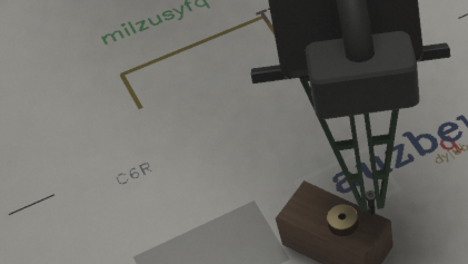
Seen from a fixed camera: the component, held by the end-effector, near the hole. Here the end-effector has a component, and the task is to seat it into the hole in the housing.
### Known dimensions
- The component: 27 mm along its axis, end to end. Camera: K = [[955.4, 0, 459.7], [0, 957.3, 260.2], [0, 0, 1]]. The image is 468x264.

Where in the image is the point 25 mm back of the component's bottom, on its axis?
(370, 196)
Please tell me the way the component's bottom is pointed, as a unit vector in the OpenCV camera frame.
[-0.06, 0.31, 0.95]
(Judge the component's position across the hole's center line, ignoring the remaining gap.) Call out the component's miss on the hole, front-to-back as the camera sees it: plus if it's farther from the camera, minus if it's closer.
-5.1 mm
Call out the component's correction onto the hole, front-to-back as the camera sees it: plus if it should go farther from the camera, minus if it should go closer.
+5.1 mm
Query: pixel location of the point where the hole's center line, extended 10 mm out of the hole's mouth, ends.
(340, 207)
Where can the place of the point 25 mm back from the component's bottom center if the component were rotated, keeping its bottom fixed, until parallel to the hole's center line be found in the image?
(369, 187)
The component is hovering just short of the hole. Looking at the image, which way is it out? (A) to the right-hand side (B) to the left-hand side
A
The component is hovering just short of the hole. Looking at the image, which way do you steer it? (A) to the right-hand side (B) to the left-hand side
B
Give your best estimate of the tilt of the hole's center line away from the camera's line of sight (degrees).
34.1°
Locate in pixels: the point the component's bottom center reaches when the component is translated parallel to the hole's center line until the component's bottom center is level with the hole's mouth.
(372, 219)
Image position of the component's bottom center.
(372, 211)
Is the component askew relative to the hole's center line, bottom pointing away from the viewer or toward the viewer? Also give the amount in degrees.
away, 13.4°
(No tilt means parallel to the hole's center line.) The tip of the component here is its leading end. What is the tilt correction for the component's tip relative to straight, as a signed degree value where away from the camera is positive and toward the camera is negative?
-13.4°
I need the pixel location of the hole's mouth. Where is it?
(342, 216)
